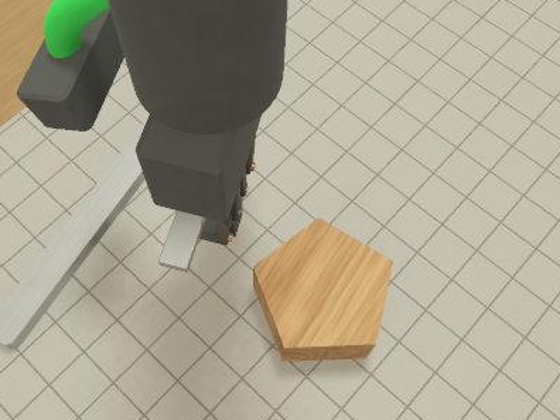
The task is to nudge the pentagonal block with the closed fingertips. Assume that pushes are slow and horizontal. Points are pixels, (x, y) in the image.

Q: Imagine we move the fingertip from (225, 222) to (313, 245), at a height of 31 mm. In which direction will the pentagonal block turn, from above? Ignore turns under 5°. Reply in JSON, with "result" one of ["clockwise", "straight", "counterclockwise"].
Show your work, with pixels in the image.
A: In the image, it goes mostly right.
The center of mass is at (322, 295). Projected to the push's height, it's at (324, 288).
The push's line passes above the center of mass.
Pushing right, above the center of mass, turns it clockwise.
Answer: {"result": "clockwise"}
